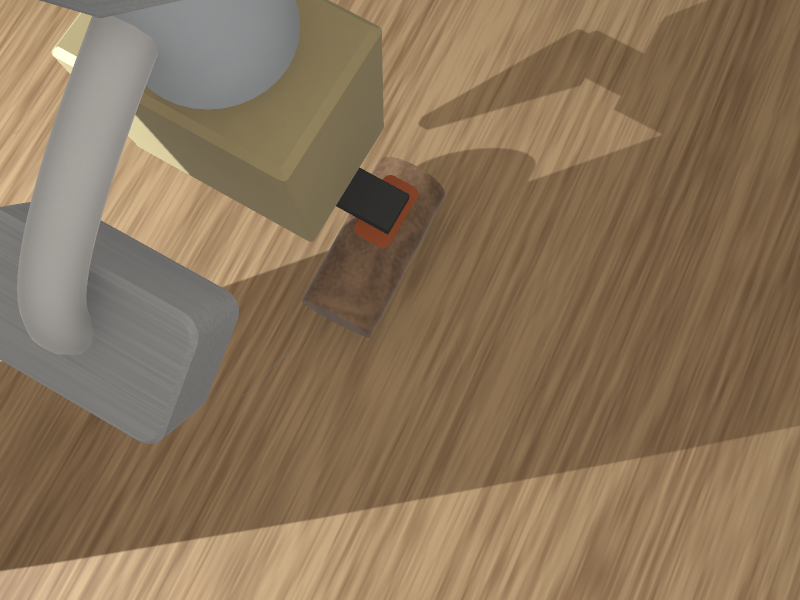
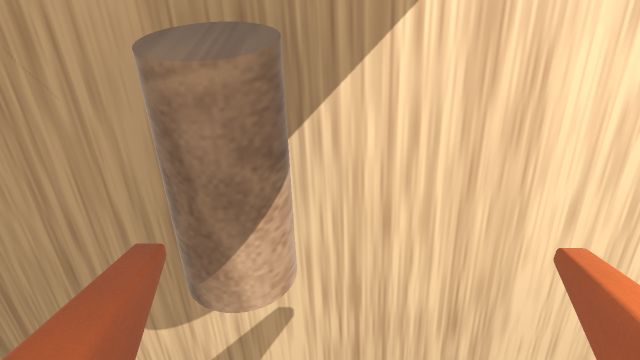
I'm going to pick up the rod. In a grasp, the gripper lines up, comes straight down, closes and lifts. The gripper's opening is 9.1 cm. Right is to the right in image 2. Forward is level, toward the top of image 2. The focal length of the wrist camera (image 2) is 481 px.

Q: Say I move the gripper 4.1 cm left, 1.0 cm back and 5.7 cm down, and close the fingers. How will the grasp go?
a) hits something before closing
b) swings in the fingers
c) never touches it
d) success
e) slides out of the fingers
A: d
